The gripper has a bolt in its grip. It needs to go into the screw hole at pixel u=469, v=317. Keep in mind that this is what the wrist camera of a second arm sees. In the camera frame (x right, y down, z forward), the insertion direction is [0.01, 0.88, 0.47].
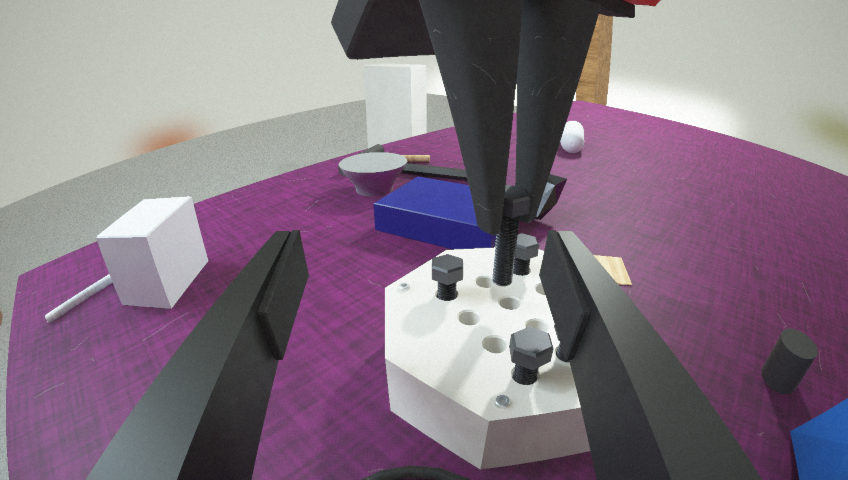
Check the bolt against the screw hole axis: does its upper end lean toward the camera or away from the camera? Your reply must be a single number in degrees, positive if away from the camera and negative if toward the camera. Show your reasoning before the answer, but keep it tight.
Bottom at [502, 280]
30 mm back along its center line: [509, 210]
If it were straight, that would be at [509, 208]
The difference has a component of 1.8 px toward the camera
At about 1.15 px/mm, that's 1.8 / 1.15 = 1.6 mm
Its upper end leans asin(1.6 / 30) = 3° that way, so its bottom points away from the camera
=> -3
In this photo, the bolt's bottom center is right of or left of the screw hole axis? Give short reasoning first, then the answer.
Bottom at [502, 280], screw hole at [469, 317]
Gap along the axis ≈ 11.8 mm
Pushed straight in, it lands at [499, 305]
Its miss has a component of 28.8 px right
Scale that way ≈ 2.55 px/mm
Offset = 28.8 / 2.55 = 11.3 mm
=> Right
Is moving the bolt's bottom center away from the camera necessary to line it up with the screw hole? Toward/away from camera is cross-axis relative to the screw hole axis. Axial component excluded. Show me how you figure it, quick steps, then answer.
Bottom at [502, 280], screw hole at [469, 317]
Gap along the axis ≈ 11.8 mm
Pushed straight in, it lands at [499, 305]
Its miss has a component of 14.5 px away from the camera
Scale that way ≈ 1.56 px/mm
Offset = 14.5 / 1.56 = 9.3 mm
=> No
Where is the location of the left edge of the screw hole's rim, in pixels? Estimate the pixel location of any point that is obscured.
[458, 316]
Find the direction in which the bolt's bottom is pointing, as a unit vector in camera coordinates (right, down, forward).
[0.02, 0.86, 0.52]
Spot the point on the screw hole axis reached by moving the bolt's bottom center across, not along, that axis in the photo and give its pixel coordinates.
[471, 292]
